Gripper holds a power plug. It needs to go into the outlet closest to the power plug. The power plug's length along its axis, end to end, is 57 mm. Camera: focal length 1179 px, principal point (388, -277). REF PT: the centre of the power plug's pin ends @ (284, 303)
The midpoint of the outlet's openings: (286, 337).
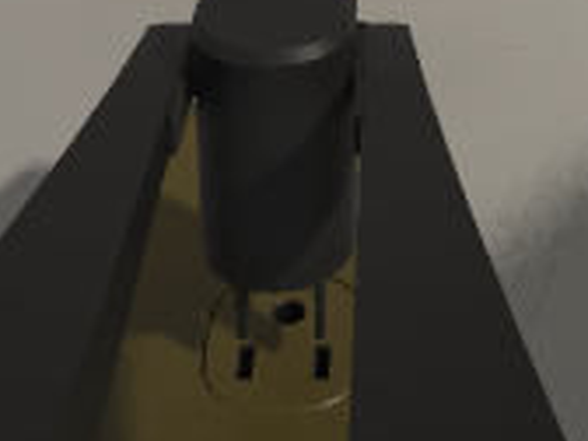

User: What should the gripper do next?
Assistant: It's lined up and straight, so push it straight in.
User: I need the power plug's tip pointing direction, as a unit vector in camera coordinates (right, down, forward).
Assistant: [0.00, 0.96, 0.28]
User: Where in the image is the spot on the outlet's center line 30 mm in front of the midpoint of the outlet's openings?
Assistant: (281, 188)
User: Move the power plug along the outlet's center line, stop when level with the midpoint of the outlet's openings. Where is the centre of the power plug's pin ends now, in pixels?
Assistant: (285, 337)
